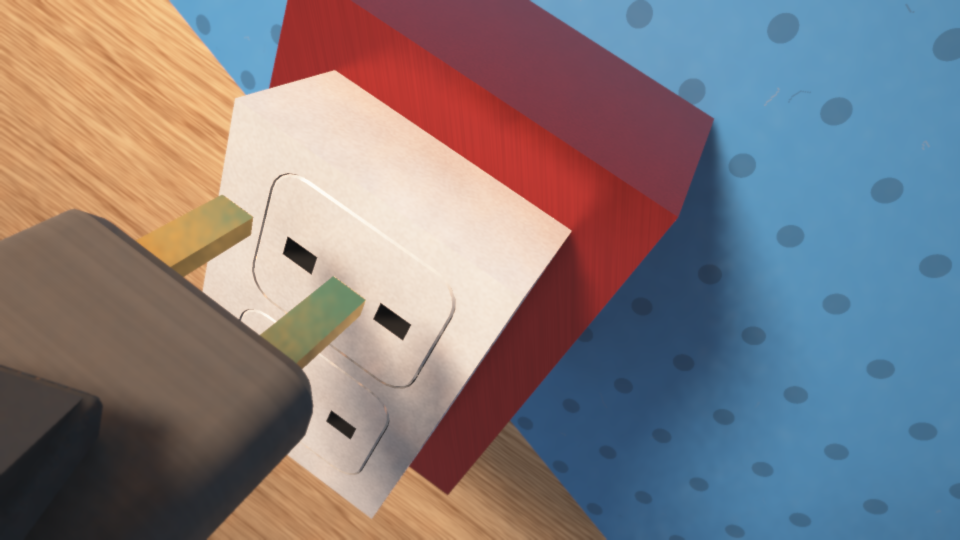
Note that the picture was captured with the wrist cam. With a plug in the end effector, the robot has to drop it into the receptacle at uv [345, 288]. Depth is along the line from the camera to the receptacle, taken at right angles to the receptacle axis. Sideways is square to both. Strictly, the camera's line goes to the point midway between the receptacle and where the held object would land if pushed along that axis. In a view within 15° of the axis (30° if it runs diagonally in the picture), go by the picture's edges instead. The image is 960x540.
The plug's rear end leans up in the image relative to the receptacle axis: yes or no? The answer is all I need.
no

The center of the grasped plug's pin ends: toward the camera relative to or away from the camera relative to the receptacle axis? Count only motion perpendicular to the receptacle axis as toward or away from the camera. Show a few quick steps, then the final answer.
Tip at (293, 253), receptacle at (345, 288)
Gap along the axis ≈ 14.1 mm
Pushed straight in, it lands at (346, 219)
Its miss has a component of 42.8 px toward the camera
Scale that way ≈ 3.85 px/mm
Offset = 42.8 / 3.85 = 11.1 mm
Final answer: toward

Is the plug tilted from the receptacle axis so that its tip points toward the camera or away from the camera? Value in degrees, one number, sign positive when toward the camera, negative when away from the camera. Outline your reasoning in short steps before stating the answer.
Tip at (293, 253)
30 mm back along its center line: (117, 377)
If it were straight, that would be at (119, 363)
The difference has a component of 12.1 px away from the camera
At about 3.81 px/mm, that's 12.1 / 3.81 = 3.2 mm
Its rear end leans asin(3.2 / 30) = 6° that way, so its tip points toward the camera
Final answer: 6
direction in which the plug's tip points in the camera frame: [0.46, -0.53, 0.71]
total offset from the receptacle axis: 14.9 mm
